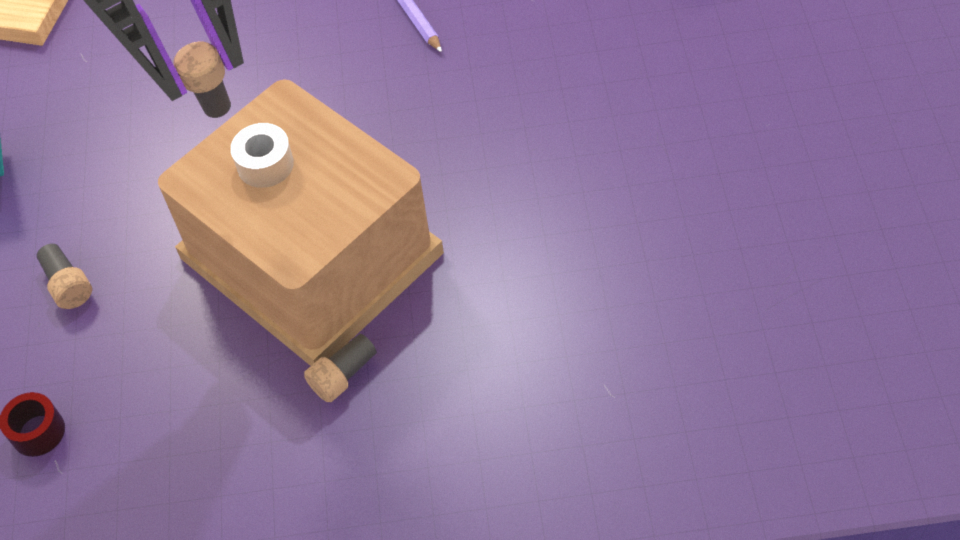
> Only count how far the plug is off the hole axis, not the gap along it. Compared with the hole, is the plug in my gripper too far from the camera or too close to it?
It's too close to the camera.
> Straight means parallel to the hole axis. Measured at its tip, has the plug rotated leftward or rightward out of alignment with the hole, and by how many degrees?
Rightward, 3°
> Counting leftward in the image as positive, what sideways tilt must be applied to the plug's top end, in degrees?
-3°
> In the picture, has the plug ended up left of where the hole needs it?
Yes
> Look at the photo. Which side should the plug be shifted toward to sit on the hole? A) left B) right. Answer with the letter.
B
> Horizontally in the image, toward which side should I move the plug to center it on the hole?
The right.
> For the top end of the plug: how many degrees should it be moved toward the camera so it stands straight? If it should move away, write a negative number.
-2°
